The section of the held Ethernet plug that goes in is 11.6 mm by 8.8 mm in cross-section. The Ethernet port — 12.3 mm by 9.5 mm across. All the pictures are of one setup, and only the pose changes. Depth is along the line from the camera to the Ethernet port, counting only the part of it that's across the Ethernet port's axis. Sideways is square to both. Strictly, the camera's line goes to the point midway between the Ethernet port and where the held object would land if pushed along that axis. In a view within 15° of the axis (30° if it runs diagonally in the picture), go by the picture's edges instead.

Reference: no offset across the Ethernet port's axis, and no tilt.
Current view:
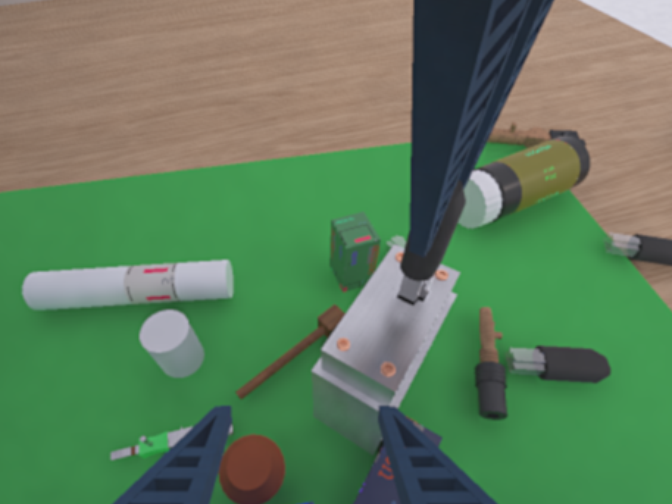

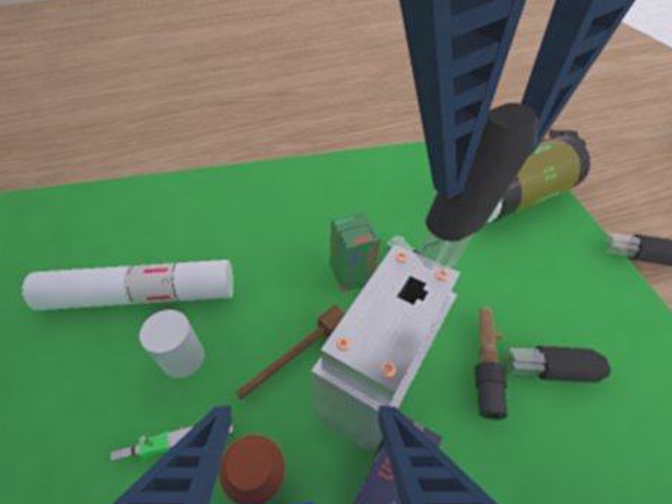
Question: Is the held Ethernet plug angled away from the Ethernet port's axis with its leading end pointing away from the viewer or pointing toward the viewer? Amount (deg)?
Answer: 0 degrees
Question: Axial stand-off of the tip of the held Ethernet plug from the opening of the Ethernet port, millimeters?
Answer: 27.7 mm
